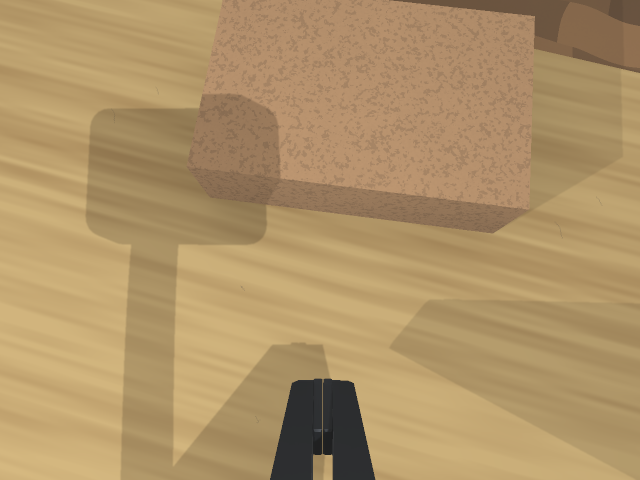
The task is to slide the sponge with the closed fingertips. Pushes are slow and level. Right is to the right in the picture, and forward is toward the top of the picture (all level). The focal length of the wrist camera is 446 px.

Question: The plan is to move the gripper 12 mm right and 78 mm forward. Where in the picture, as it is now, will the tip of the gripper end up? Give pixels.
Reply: [359, 129]

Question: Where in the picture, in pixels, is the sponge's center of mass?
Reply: [363, 111]

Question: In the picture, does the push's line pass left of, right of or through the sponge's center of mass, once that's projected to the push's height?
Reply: Through it

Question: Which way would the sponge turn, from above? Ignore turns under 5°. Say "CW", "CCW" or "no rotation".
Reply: no rotation

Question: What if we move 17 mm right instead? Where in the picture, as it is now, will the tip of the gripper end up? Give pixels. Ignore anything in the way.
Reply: [384, 390]

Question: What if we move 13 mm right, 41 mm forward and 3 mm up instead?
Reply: [366, 240]

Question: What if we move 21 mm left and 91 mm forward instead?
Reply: [257, 93]

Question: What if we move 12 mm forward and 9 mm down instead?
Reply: [322, 346]
